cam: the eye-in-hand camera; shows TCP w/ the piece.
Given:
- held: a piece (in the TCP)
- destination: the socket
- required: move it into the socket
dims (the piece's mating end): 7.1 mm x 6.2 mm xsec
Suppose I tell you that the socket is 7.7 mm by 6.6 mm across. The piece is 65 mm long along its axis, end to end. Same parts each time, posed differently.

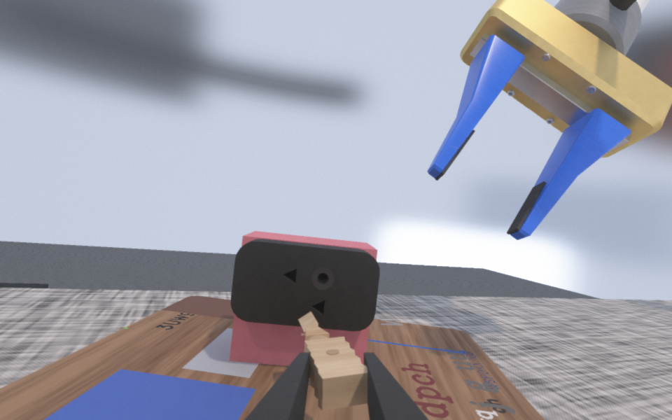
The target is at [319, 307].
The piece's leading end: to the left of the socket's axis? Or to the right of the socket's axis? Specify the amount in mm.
left, 6.5 mm

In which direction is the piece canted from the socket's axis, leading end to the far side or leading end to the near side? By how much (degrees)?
near side, 2 deg

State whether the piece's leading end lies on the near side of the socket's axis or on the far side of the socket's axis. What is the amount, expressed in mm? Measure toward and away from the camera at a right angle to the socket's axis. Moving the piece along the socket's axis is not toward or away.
far side, 2.6 mm

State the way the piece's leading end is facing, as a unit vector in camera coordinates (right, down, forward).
[-0.27, -0.05, 0.96]

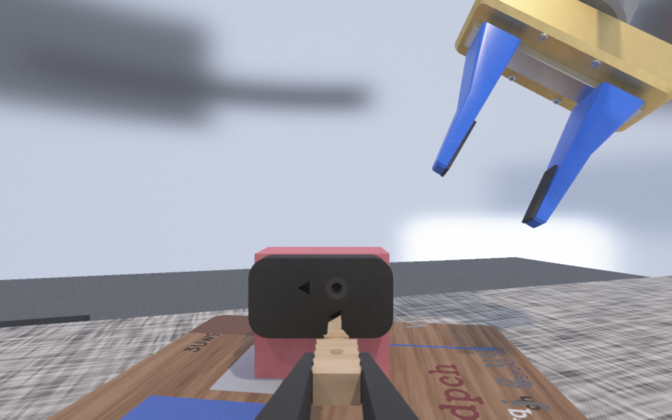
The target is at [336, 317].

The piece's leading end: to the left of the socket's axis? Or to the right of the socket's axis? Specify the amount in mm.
0.0 mm

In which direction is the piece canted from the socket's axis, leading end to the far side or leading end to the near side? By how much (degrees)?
0 deg

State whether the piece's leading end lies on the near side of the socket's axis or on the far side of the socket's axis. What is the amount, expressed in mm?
0.0 mm

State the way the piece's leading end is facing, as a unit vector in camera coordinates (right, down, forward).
[0.00, 0.00, 1.00]
